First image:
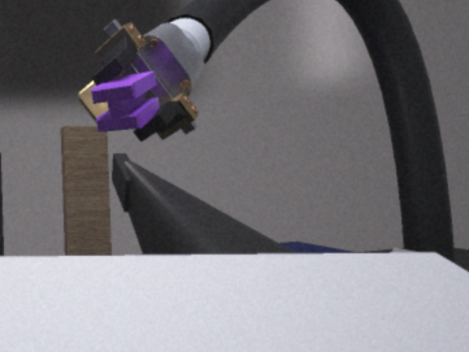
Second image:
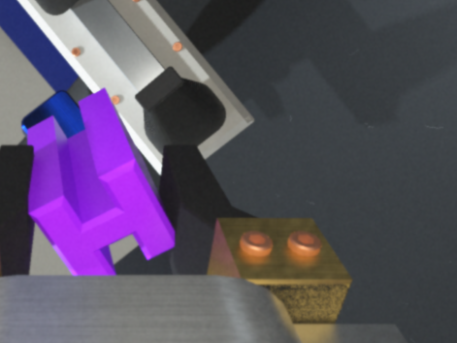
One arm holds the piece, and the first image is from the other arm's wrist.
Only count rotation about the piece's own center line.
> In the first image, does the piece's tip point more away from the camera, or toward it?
Toward
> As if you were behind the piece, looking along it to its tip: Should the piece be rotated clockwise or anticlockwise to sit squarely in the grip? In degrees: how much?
28 degrees clockwise
